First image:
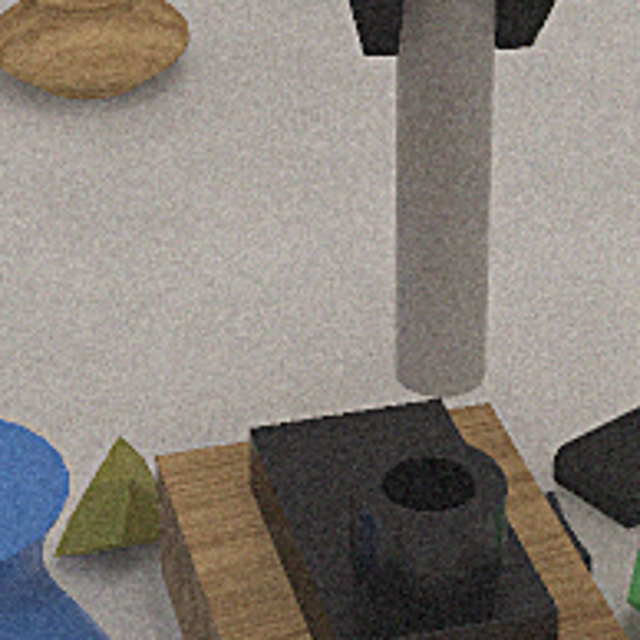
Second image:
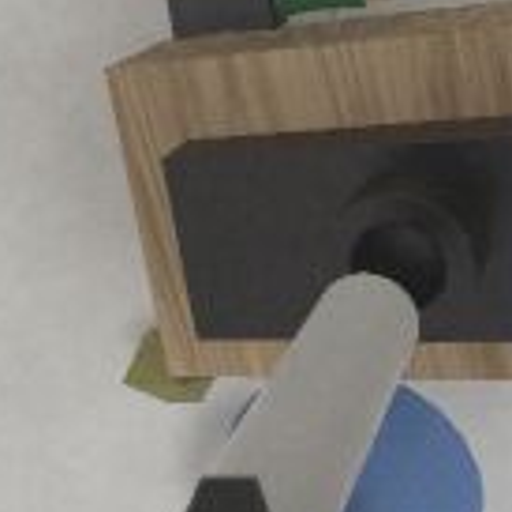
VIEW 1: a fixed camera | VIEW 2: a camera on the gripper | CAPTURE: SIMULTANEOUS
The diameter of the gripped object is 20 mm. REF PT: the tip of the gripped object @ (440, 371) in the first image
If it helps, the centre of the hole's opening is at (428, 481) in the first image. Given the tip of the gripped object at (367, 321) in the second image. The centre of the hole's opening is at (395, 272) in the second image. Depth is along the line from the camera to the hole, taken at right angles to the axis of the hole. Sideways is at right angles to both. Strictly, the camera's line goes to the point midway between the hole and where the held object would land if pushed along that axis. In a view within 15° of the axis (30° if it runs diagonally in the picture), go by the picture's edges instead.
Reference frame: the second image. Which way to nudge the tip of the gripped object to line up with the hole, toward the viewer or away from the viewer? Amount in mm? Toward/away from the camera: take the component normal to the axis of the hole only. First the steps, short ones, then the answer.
The second image: tip at (367, 321), hole at (395, 272)
The first image: tip at (440, 371), hole at (428, 481)
Let g be the gap along the axis, d the offset away from the second image's camera, and s the offset to the right in the second image
s ≈ 0.0 mm
In the second image it looks 10.8 mm out along the axis: 0.43 g + 0.9 d = 10.8
In the first image it looks 23.7 mm out along the axis: 0.81 g + 0.15 d - 0.57 s = 23.7
Solving: g = 29.7 mm, d = -2.2 mm
So: Away, 2.2 mm

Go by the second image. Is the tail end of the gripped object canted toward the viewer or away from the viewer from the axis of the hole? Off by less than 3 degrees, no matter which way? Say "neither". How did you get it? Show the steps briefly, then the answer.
Tip at (367, 321)
50 mm back along its center line: (293, 460)
If it were straight, that would be at (291, 459)
The difference has a component of 0.1 px away from the viewer
At about 5.26 px/mm, that's 0.1 / 5.26 = 0.0 mm
Its tail end leans asin(0.0 / 50) = 0° that way
So: neither

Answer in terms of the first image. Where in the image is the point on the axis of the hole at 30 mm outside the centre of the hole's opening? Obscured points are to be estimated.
(430, 368)

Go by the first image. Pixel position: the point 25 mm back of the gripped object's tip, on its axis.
(441, 272)

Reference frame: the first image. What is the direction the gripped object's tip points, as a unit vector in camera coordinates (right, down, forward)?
[0.01, 0.87, 0.49]

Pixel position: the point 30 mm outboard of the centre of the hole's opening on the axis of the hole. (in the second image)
(362, 331)

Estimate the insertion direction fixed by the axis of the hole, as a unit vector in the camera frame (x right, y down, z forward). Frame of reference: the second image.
[0.33, -0.43, 0.84]

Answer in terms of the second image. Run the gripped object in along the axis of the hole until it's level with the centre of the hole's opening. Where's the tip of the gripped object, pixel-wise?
(399, 264)

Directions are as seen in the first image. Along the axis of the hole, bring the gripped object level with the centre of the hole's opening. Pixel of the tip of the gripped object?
(437, 482)
